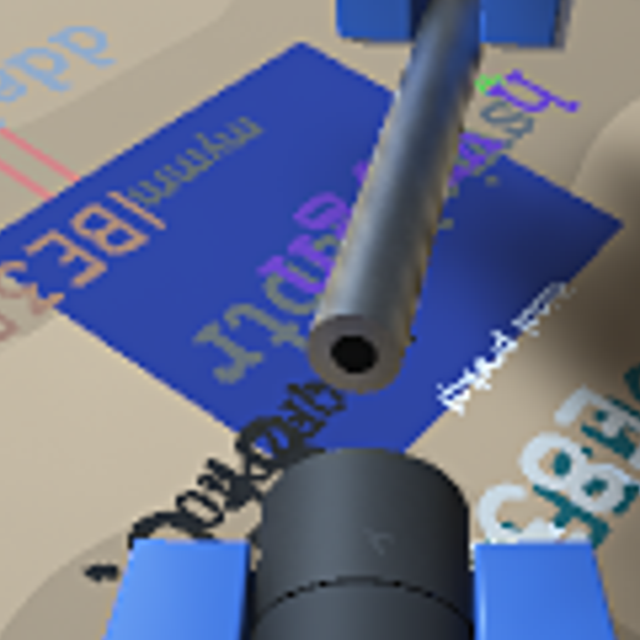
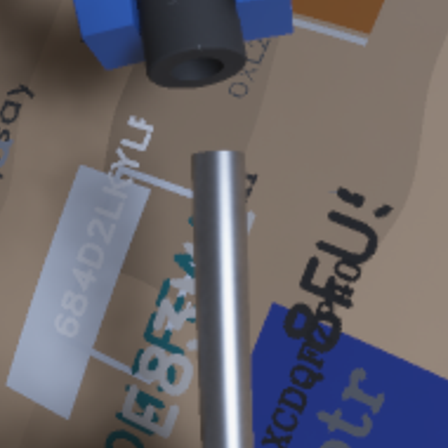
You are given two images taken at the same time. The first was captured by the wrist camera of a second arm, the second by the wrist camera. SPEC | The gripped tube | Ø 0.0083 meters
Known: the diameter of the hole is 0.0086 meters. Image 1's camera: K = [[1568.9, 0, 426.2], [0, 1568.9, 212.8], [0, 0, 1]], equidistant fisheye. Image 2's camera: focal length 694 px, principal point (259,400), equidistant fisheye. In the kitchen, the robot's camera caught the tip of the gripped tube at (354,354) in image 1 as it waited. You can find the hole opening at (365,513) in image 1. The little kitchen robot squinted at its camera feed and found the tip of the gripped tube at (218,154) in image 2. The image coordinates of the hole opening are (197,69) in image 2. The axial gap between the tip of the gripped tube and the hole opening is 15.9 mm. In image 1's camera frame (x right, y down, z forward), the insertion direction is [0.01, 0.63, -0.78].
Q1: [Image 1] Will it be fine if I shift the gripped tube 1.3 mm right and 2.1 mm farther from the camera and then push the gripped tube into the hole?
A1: Not yet. Swing the gripped tube's rear end 9 degrees left and 8 degrees closer to the camera, pivoting on its tip. Then make that move, and slide it straight in.
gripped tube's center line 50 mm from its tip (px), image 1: (434,93)
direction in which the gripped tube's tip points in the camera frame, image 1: [-0.14, 0.51, -0.85]
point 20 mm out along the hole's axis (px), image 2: (216,184)
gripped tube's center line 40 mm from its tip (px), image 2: (225,410)
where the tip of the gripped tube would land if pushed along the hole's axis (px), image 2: (202,62)
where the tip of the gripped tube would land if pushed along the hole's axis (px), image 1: (349,496)
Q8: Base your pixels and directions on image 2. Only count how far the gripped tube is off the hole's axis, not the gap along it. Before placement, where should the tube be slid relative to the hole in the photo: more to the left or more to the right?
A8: It should be slid more to the left.
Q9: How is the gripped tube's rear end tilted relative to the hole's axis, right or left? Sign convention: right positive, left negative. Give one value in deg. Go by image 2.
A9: -8
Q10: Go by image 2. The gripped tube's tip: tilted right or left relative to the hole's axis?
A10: right
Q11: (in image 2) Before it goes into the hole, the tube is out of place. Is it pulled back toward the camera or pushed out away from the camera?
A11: Pulled back
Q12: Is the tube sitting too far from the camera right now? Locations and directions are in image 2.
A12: No
